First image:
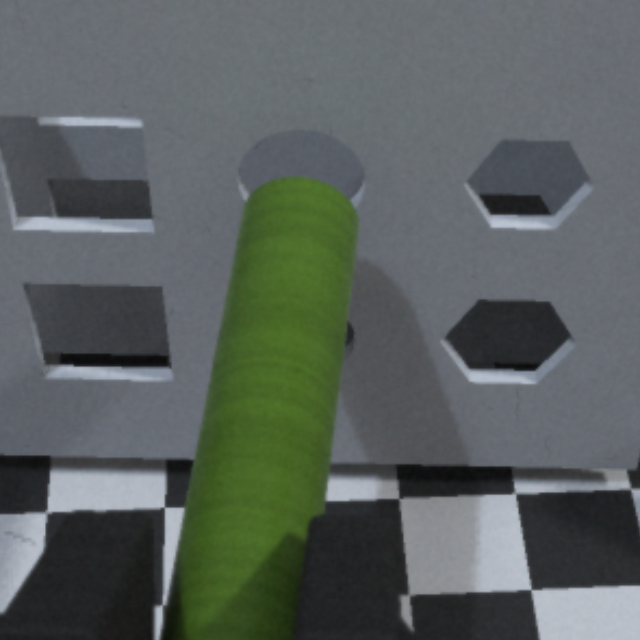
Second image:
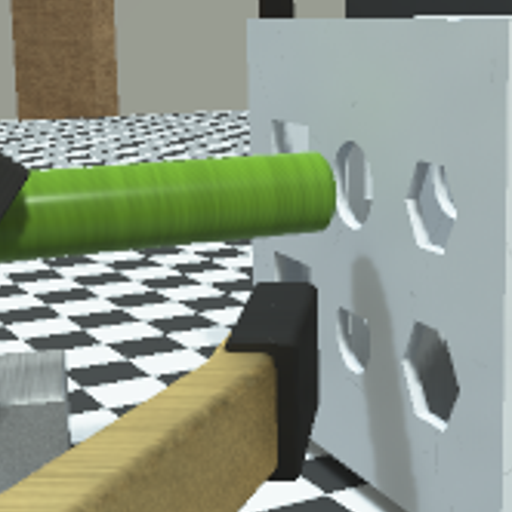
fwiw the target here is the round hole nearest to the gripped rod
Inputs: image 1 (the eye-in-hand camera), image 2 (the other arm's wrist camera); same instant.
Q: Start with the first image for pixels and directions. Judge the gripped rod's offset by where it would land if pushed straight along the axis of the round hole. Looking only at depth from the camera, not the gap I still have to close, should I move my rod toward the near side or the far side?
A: Toward the near side.
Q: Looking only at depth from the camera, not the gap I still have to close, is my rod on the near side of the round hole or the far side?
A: It's on the far side.
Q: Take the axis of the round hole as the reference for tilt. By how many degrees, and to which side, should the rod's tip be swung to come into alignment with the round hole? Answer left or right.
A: 4 degrees, left
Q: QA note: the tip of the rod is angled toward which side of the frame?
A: Right
